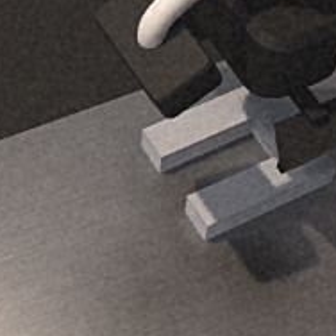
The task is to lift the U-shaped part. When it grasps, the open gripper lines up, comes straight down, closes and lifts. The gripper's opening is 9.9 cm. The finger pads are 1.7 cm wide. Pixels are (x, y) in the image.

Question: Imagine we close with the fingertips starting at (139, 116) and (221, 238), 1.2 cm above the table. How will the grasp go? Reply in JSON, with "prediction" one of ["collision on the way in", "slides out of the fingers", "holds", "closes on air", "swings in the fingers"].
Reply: {"prediction": "holds"}
